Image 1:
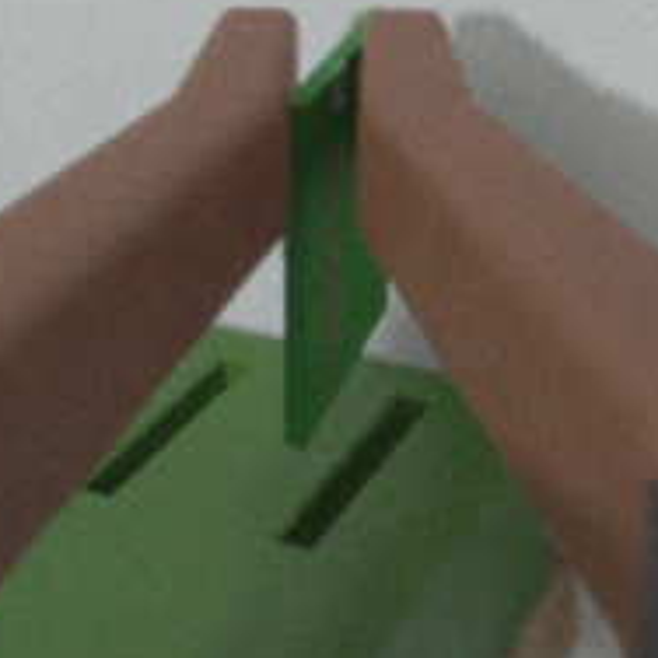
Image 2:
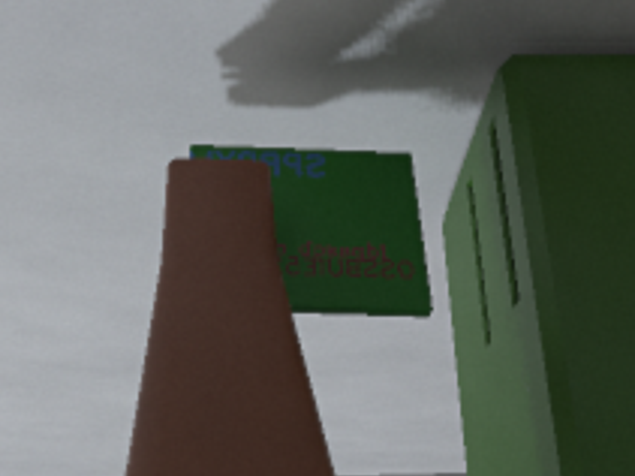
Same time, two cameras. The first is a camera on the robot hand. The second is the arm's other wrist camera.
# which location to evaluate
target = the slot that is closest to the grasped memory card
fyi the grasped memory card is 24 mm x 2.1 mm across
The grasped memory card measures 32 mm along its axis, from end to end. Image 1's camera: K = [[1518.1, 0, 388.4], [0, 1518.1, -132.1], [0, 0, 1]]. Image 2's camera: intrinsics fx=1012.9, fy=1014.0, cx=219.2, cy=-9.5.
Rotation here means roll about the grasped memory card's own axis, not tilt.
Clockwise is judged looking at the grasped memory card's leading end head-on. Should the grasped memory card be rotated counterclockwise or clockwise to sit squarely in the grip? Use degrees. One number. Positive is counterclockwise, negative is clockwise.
-17

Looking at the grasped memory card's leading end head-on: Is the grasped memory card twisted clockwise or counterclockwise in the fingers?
counterclockwise
